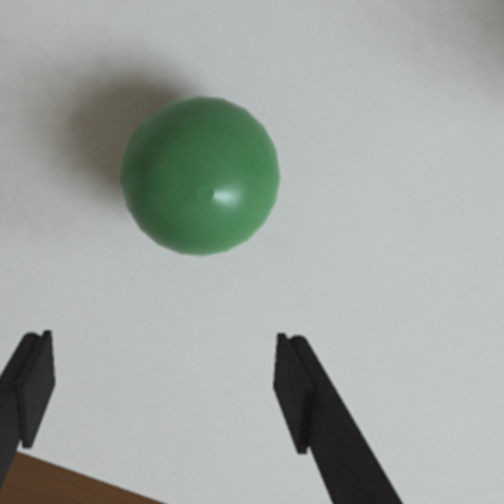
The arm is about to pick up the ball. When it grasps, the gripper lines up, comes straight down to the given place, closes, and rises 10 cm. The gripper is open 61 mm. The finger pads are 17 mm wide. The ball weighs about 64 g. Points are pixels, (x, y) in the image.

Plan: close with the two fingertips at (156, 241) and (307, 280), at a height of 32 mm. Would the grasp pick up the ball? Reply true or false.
false
